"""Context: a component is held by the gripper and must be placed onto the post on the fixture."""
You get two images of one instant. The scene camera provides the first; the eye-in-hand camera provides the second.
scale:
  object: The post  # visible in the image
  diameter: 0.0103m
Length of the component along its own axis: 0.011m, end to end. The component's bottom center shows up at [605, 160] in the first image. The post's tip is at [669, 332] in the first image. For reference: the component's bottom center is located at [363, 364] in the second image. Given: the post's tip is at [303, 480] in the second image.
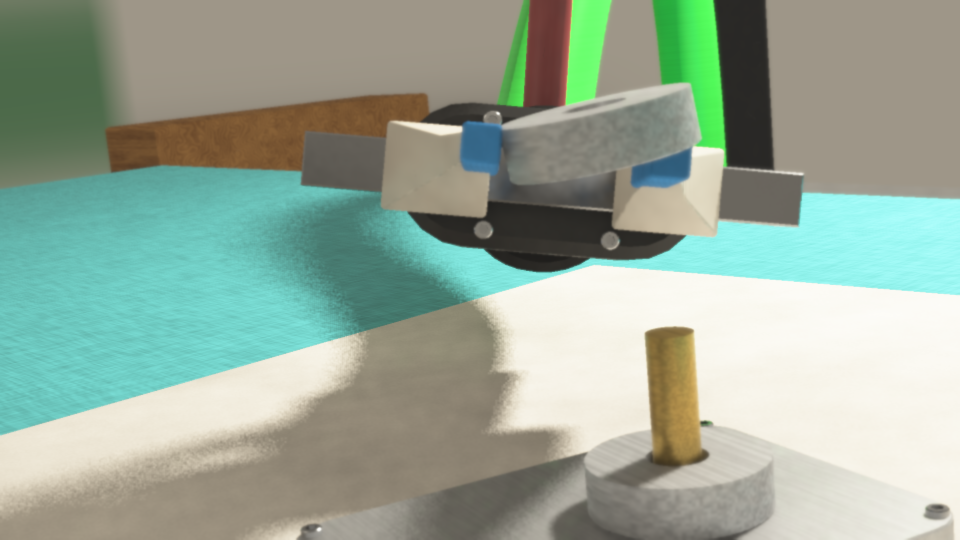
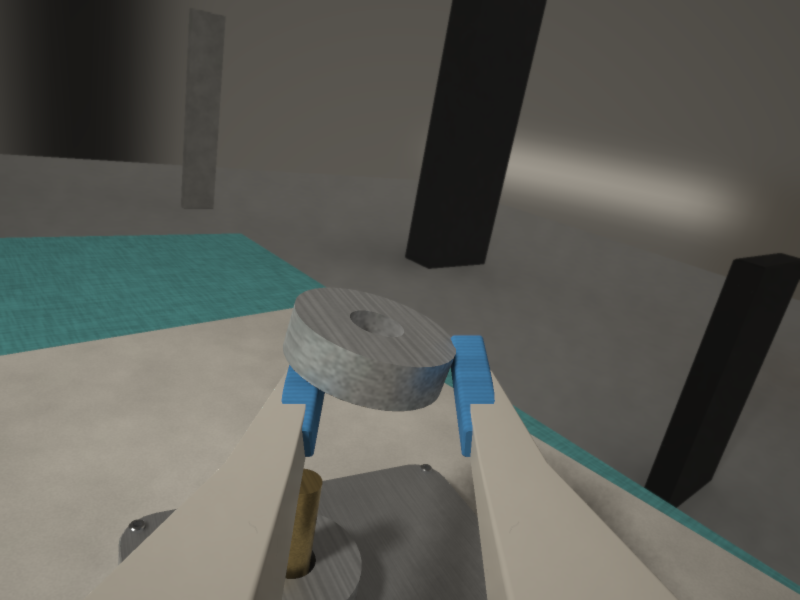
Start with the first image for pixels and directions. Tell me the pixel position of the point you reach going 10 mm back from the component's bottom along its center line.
[594, 111]
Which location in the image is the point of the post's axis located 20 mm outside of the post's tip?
[662, 237]
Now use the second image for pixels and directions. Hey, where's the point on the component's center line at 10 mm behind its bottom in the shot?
[375, 328]
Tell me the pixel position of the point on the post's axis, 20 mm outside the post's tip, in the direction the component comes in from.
[312, 415]
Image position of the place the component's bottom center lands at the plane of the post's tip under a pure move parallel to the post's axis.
[342, 488]
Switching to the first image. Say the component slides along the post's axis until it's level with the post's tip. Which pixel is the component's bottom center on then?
[618, 335]
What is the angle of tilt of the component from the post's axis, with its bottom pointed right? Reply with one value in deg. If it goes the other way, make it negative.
7.9
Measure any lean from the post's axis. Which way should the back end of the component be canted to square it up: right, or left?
It should be canted right.
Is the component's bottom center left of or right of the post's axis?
Left
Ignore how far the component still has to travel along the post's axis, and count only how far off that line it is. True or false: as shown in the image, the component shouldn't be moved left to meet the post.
True
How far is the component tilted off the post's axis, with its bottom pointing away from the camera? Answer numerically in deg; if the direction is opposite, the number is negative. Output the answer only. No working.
1.1
